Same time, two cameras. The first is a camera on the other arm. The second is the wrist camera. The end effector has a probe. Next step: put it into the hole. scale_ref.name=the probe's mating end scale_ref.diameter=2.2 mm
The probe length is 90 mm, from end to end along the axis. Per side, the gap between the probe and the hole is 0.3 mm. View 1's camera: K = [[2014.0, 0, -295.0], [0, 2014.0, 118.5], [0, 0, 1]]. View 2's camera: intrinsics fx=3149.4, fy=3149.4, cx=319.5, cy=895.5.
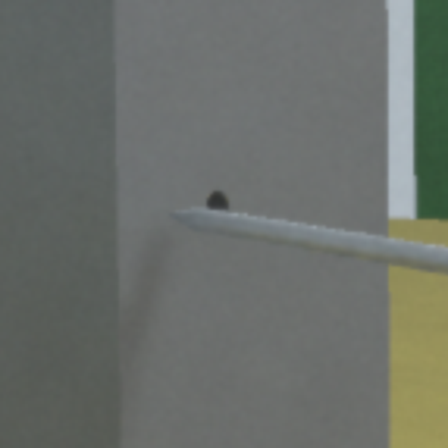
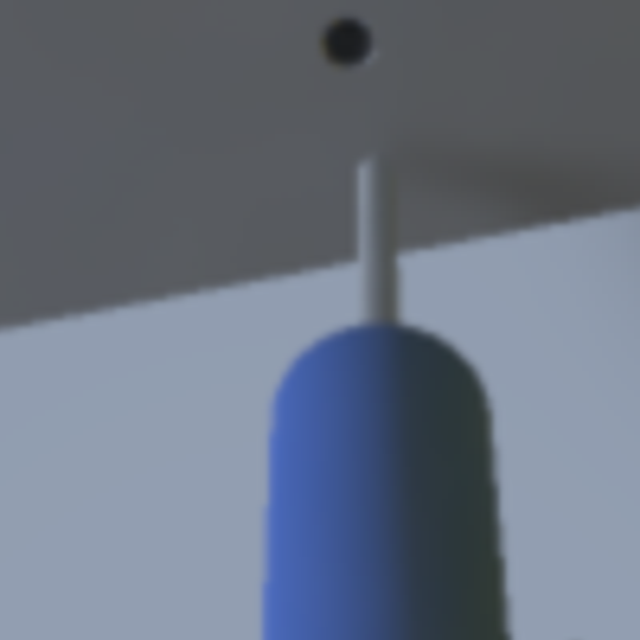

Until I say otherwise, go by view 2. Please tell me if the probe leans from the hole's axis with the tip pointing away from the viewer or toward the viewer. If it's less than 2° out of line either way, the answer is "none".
none

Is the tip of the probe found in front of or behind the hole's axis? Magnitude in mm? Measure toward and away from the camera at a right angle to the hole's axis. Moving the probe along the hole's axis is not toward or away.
6 mm behind

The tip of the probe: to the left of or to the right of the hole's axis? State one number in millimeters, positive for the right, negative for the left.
2

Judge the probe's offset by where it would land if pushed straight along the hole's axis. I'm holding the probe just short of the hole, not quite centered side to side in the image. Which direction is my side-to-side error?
Rightward.

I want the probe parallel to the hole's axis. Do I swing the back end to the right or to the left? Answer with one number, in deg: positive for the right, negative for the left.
-2

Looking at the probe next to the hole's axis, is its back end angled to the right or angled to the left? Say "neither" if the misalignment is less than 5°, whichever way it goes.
neither
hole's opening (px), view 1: (217, 207)
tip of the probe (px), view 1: (170, 215)
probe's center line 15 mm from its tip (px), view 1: (300, 236)
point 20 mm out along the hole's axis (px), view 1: (395, 225)
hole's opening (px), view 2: (349, 43)
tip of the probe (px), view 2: (375, 154)
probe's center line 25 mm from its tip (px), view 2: (379, 340)
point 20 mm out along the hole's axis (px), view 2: (333, 181)
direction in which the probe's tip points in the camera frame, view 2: [0.01, -0.57, 0.82]
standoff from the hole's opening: 0 mm
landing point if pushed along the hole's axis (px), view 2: (375, 152)
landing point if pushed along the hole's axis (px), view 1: (167, 214)

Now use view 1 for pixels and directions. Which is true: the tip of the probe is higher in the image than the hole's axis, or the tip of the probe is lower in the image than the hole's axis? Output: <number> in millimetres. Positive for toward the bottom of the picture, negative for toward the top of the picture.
1

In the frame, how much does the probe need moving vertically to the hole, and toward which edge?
1 mm, toward the top edge

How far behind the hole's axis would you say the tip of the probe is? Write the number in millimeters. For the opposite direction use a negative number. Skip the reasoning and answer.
-7

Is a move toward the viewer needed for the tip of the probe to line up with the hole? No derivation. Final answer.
no
